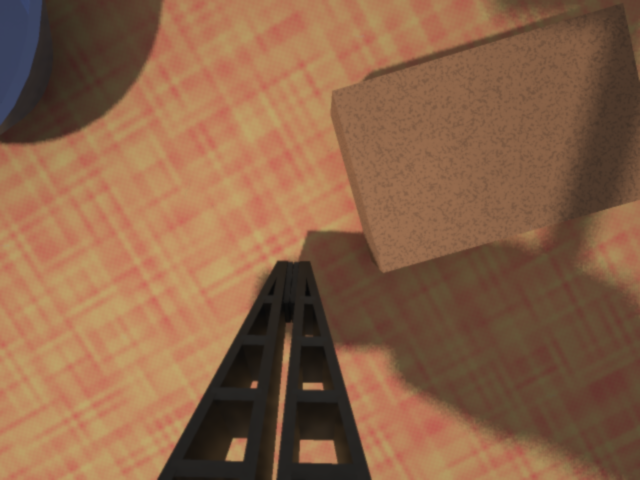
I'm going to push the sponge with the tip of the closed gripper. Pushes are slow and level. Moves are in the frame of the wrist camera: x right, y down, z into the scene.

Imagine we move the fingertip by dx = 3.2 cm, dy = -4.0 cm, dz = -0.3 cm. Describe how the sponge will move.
It slides, and turns clockwise by about 10° (seen from above).

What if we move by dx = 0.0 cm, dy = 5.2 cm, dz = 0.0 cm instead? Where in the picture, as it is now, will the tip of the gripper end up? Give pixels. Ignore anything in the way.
(294, 411)

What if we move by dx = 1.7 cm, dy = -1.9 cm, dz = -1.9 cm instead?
(343, 217)

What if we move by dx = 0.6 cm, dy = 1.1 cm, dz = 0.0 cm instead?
(310, 303)
